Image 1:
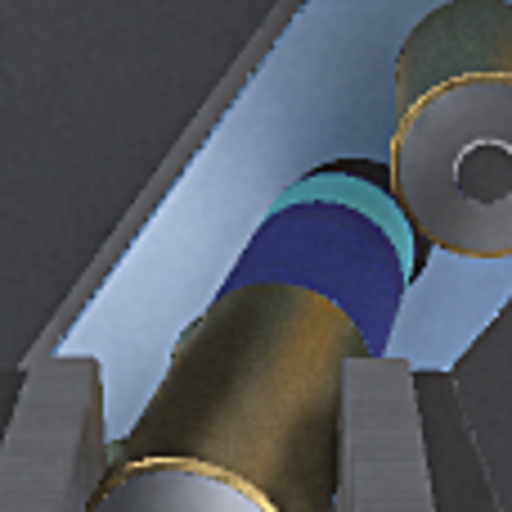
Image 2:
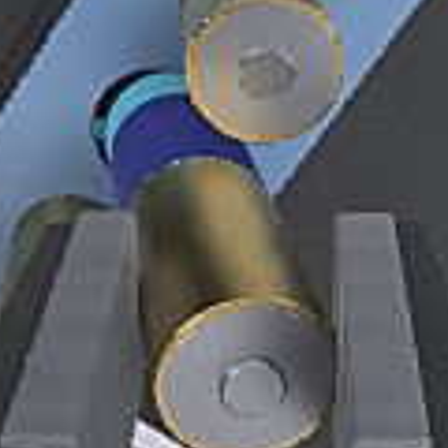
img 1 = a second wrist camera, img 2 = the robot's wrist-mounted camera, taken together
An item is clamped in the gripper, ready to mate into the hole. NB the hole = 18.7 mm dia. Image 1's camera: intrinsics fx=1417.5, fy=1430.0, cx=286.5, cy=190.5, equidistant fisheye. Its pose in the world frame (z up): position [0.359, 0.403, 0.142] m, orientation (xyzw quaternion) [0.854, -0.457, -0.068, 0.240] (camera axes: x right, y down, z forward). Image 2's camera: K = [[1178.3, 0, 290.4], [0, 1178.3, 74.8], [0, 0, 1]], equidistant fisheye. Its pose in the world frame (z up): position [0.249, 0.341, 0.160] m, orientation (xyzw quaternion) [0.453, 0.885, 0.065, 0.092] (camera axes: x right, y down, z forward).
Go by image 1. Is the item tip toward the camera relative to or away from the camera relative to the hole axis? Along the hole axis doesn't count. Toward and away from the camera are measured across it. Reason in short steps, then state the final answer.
Image 1: tip at (338, 244), hole at (355, 233)
Image 2: tip at (168, 130), hole at (155, 129)
Let g be the gap along the axis, d the offset away from image 1's camera, and s the offset to the right in image 1
s ≈ -1.8 mm
In image 1 it looks 1.6 mm out along the axis: 0.37 g + 0.93 d + 0.01 s = 1.6
In image 2 it looks 0.1 mm out along the axis: 0.38 g - 0.92 d - 0.06 s = 0.1
Solving: g = 2.1 mm, d = 0.9 mm
=> away
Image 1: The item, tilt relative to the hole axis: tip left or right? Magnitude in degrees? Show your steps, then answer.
Tip at (338, 244)
50 mm back along its center line: (235, 463)
If it were straight, that would be at (300, 466)
The difference has a component of 65.2 px left
At about 11.61 px/mm, that's 65.2 / 11.61 = 5.6 mm
Its tail end leans asin(5.6 / 50) = 6° that way, so its tip points right
=> right, 6°
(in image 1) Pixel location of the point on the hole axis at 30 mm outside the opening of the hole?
(339, 345)
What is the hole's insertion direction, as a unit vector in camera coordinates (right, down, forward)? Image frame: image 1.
[0.10, -0.34, 0.93]
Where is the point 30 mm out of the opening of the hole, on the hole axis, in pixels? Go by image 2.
(153, 222)
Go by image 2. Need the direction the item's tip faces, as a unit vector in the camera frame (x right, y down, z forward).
[-0.21, -0.32, 0.92]
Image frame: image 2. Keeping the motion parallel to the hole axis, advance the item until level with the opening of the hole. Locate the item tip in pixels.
(168, 124)
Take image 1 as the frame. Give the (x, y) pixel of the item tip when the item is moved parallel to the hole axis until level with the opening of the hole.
(339, 237)
